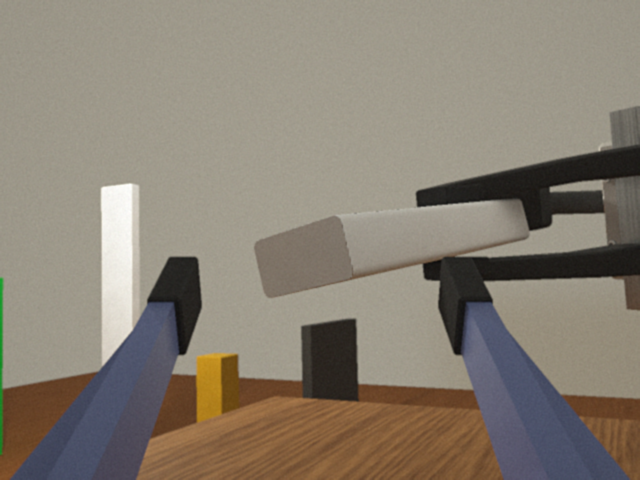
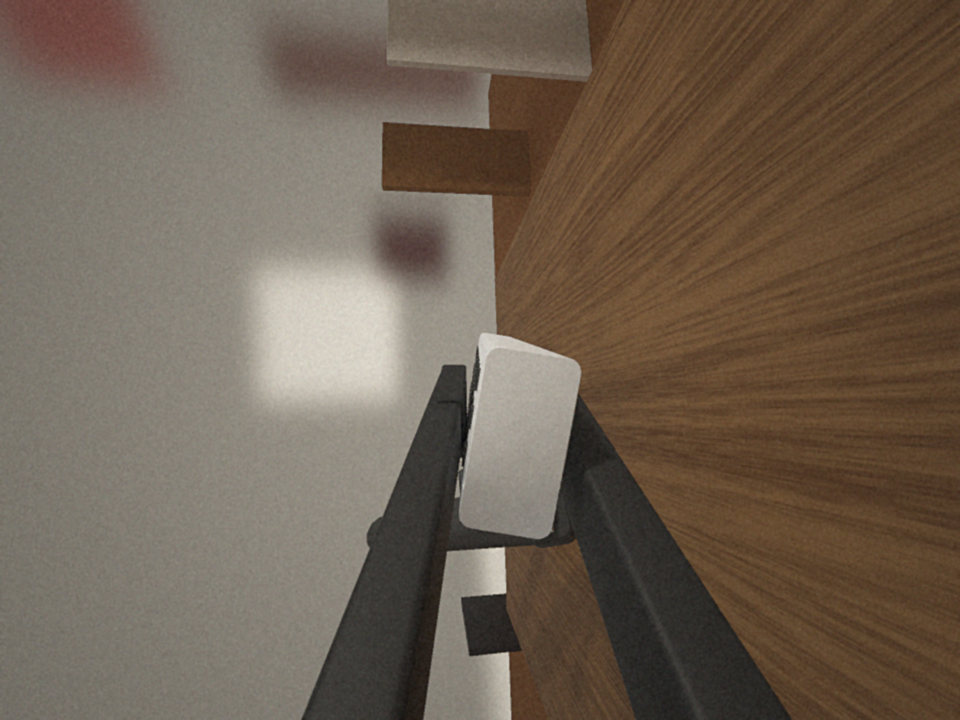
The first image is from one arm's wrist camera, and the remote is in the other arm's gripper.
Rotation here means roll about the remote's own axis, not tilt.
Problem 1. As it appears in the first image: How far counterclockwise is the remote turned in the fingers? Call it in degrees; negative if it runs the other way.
10
